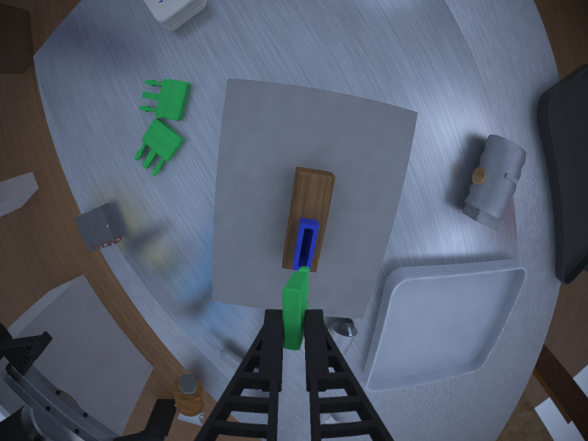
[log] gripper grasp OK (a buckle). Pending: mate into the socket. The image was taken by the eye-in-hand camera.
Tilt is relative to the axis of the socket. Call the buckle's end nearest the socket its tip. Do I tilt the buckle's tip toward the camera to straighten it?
Yes.
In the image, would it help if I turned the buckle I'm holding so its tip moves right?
No
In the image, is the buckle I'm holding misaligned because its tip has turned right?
Yes
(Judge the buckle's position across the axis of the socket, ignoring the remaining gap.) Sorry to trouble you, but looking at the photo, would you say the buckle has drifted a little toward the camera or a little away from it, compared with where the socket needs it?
away
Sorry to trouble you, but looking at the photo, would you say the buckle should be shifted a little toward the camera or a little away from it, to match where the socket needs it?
toward
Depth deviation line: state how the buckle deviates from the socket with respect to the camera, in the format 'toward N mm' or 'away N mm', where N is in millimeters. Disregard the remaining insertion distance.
away 8.3 mm
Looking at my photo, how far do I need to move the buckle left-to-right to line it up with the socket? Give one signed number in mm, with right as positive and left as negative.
+1.7 mm
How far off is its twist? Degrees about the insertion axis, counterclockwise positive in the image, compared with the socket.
+9
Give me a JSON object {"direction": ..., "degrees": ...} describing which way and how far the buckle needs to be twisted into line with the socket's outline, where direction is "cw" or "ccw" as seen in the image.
{"direction": "cw", "degrees": 9}
